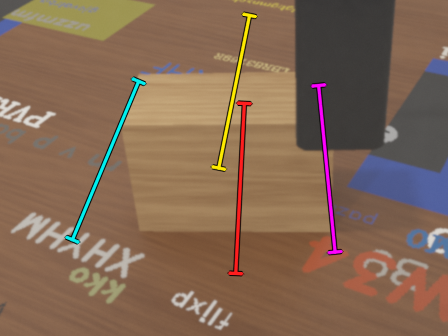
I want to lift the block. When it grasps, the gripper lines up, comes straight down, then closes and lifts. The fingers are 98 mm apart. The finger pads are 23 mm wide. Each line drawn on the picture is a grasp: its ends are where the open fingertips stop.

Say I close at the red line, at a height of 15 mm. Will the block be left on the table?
No
